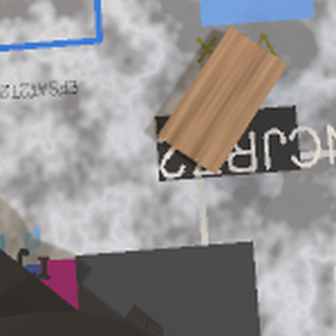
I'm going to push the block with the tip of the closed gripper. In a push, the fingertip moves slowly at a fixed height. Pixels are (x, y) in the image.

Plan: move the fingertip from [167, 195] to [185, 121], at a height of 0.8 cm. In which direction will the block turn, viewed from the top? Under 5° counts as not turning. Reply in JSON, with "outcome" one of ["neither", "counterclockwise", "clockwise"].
{"outcome": "clockwise"}

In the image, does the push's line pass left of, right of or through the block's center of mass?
Left of it
